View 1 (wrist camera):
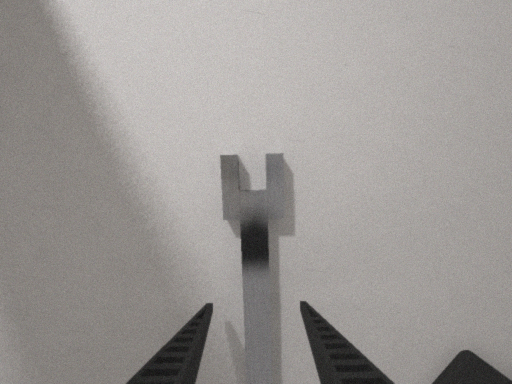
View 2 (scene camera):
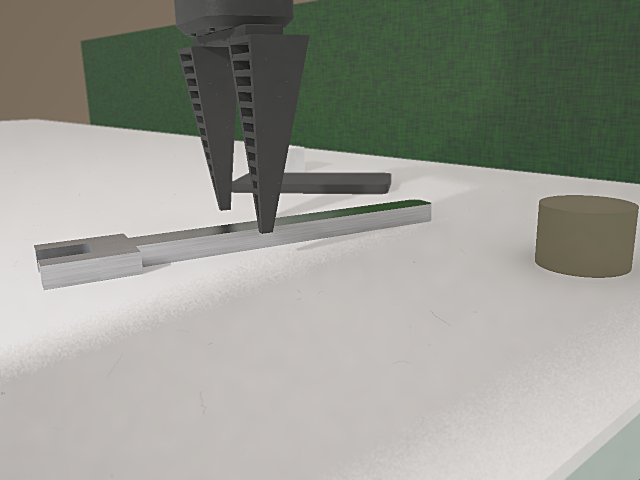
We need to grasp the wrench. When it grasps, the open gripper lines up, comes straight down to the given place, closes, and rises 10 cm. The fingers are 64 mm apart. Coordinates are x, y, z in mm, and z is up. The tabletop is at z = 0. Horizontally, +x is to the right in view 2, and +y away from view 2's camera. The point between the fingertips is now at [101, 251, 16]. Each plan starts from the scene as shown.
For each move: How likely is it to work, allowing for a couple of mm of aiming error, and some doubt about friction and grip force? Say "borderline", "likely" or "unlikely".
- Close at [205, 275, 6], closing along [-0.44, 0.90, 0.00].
unlikely
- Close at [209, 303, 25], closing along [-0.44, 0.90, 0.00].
unlikely
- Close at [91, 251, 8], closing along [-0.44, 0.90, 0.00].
likely
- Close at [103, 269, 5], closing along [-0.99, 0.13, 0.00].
unlikely
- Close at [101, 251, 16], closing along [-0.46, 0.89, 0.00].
unlikely
